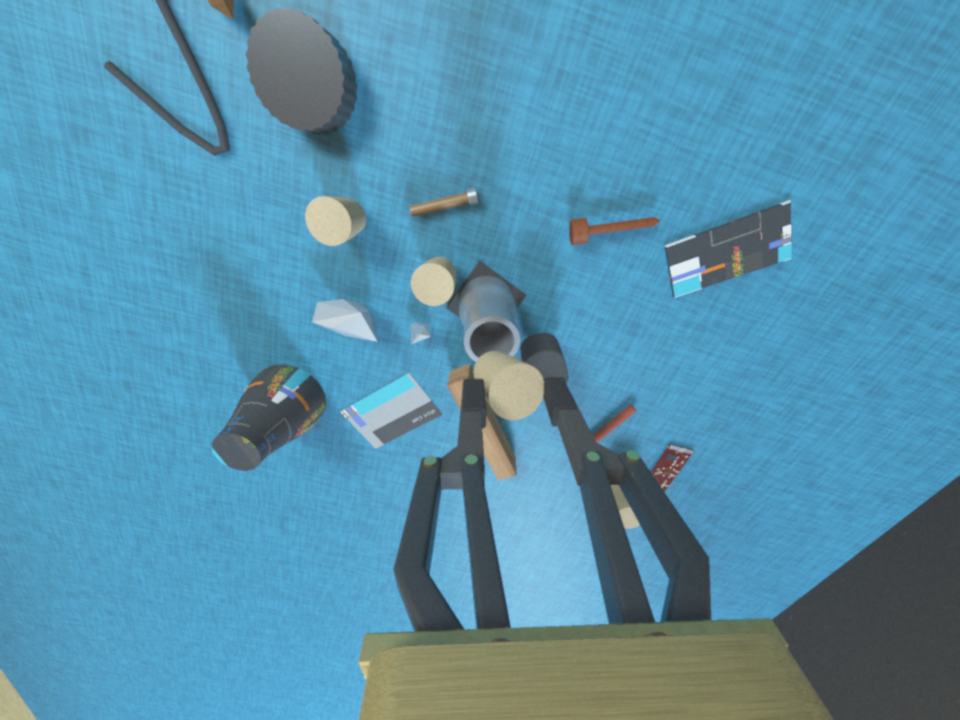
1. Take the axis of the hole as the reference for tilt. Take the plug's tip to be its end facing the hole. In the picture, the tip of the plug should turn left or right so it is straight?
right

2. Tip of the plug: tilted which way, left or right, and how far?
17° to the left

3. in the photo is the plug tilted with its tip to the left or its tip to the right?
left

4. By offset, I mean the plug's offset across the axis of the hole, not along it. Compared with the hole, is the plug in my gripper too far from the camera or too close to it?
It's too far from the camera.

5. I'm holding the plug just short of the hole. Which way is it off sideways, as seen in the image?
Left.

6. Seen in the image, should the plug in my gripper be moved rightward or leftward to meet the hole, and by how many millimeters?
Rightward, 2 mm

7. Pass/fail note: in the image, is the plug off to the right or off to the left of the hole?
Off to the left

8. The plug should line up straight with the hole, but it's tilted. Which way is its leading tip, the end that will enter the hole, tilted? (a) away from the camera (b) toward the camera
a

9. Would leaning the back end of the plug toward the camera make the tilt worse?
Yes

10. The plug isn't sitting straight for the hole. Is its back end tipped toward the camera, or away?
Toward
